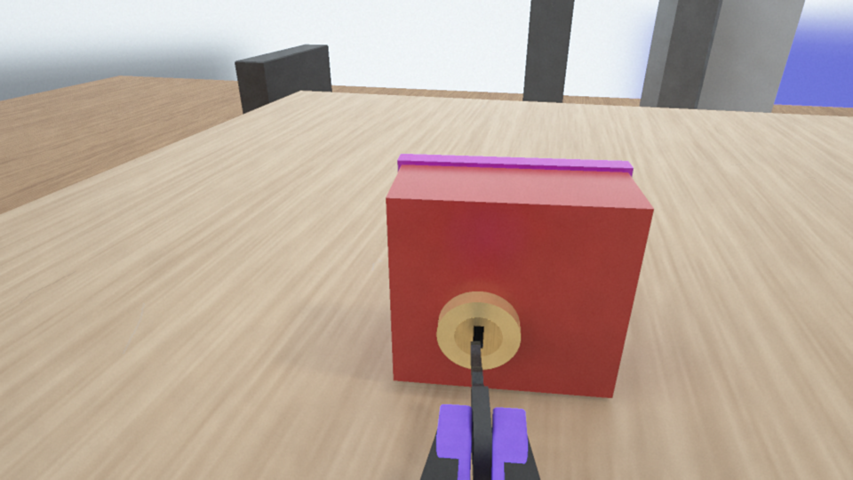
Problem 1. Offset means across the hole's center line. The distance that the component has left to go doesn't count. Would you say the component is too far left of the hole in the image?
Yes

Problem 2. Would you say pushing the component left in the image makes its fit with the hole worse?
Yes

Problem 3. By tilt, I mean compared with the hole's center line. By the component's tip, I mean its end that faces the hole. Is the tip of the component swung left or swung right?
It's swung left.
